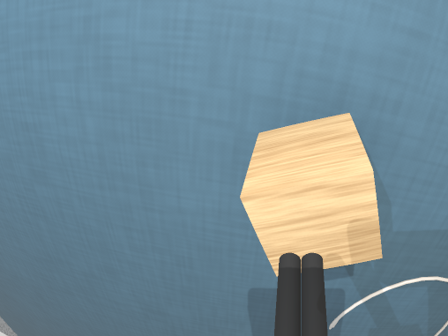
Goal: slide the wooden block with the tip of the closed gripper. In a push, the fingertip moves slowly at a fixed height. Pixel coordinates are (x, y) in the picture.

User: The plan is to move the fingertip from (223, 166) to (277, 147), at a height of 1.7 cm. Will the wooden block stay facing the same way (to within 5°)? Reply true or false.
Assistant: false
